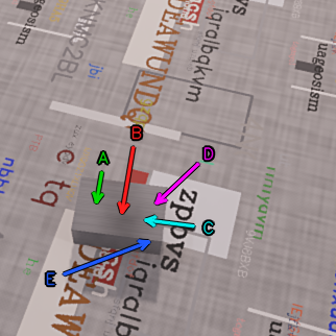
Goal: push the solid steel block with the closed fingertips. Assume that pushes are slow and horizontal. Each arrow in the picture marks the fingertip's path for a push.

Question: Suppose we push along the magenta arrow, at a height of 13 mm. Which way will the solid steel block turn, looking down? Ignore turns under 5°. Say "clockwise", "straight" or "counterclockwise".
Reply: clockwise
